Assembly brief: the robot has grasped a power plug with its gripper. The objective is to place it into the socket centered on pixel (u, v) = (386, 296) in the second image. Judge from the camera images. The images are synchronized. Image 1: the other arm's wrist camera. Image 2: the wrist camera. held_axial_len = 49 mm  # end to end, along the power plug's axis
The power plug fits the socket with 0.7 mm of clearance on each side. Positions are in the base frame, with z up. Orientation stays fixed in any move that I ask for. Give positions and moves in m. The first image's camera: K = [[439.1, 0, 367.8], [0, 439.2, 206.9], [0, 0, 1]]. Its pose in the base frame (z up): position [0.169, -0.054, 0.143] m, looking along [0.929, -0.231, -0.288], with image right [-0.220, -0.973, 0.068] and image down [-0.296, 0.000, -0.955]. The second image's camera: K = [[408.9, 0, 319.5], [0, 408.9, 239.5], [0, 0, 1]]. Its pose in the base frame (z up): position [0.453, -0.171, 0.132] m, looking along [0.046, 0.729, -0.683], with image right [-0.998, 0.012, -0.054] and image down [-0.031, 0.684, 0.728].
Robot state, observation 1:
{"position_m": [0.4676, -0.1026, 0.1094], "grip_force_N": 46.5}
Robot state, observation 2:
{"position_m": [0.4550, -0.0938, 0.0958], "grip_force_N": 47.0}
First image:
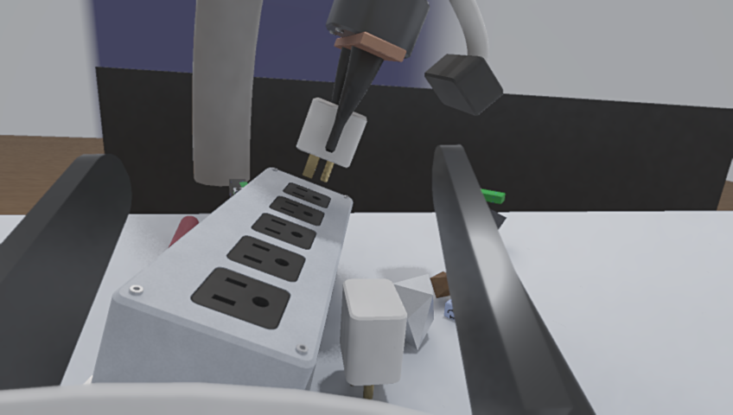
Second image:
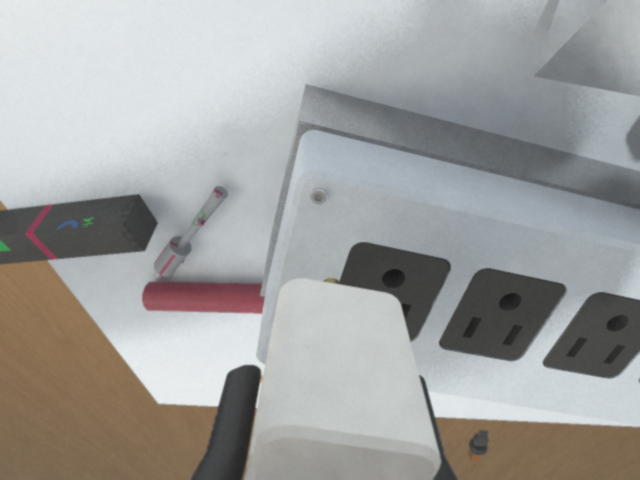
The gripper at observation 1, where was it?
[0.4676, -0.1026, 0.1094]
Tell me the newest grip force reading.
47.0 N
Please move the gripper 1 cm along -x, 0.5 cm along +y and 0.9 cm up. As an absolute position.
[0.4450, -0.0888, 0.1048]
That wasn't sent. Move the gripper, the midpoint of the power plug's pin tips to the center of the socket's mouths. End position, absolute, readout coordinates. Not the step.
[0.4391, -0.0876, 0.0884]
